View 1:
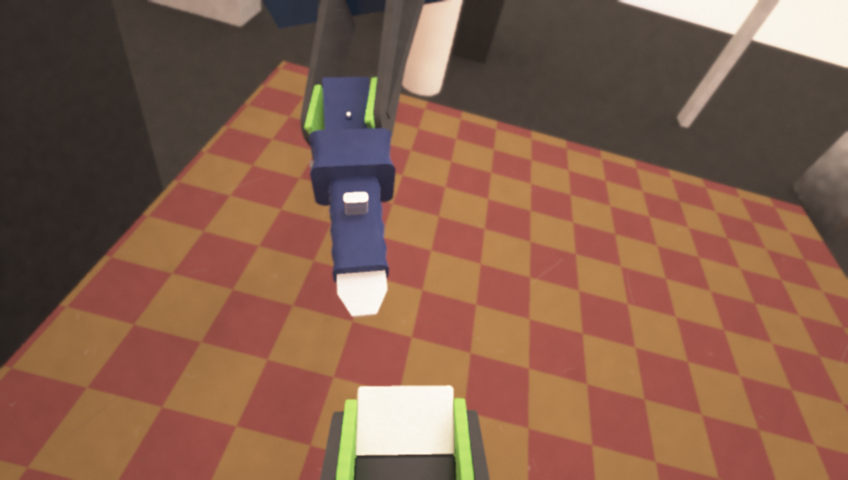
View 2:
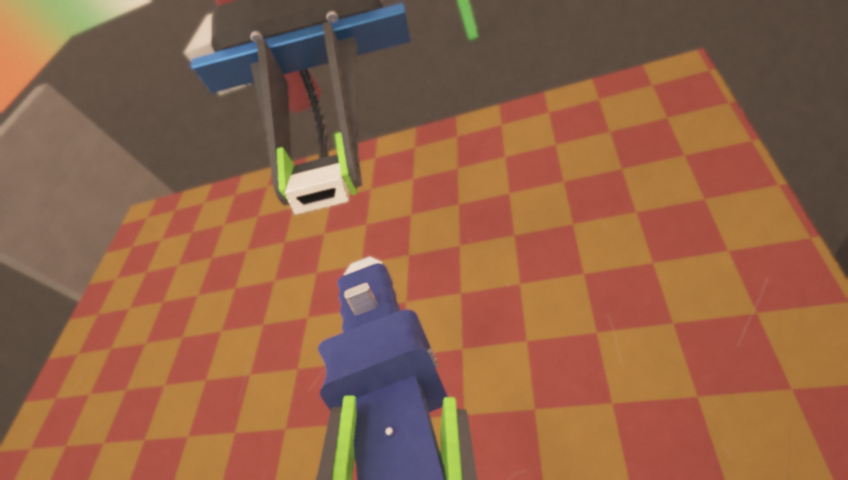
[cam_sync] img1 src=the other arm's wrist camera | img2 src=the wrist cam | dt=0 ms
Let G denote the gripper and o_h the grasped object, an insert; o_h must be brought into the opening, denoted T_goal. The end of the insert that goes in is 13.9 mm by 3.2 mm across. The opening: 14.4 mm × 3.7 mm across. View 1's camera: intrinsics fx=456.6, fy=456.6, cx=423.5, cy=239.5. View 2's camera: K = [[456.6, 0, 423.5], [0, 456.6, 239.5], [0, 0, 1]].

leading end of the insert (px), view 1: (364, 315)
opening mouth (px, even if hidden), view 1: (405, 389)
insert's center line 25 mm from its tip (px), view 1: (358, 236)
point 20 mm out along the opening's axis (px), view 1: (405, 305)
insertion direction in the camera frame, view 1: [0.01, 0.89, -0.45]
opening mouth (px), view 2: (317, 196)
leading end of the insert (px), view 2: (361, 262)
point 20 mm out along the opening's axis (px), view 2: (311, 225)
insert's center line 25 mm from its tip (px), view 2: (370, 309)
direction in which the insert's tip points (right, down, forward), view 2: [-0.22, -0.51, 0.83]
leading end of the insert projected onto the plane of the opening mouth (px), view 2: (362, 227)
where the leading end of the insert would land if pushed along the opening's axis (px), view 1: (360, 400)

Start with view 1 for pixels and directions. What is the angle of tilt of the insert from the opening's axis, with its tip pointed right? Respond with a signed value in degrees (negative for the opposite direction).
6.8

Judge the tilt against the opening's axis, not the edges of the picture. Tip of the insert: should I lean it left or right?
Left.

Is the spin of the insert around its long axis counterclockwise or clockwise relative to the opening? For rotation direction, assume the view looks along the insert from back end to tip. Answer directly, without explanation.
counterclockwise

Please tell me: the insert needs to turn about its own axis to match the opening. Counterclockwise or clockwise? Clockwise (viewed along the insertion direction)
clockwise

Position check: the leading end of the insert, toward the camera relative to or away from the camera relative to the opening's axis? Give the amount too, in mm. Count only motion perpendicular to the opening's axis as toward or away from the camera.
away, 17 mm

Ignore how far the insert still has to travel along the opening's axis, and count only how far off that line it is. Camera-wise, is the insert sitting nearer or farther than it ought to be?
farther

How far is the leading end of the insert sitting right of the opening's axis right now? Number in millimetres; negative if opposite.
-11

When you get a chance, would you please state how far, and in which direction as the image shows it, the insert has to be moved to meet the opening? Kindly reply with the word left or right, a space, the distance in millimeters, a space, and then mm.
right 11 mm

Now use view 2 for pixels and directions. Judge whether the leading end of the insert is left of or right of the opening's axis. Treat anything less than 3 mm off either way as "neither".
right

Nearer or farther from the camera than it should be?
farther

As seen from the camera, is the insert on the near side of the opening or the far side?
far

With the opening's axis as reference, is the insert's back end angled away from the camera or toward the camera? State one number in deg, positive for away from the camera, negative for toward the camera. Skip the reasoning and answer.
-2.8

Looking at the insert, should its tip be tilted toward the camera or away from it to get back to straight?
toward
